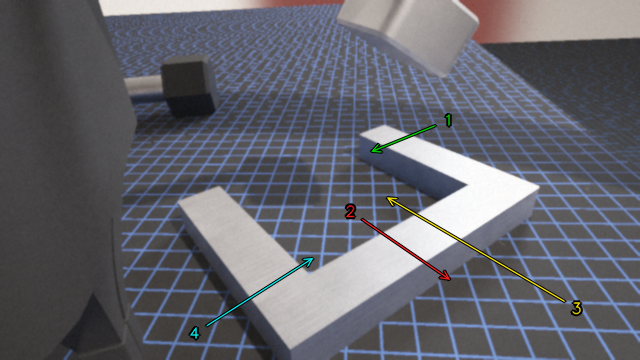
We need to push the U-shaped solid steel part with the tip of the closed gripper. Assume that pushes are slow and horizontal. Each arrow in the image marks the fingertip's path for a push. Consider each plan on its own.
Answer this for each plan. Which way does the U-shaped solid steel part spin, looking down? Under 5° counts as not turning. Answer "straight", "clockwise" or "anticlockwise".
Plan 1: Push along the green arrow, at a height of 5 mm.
anticlockwise
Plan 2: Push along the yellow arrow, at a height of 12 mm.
anticlockwise
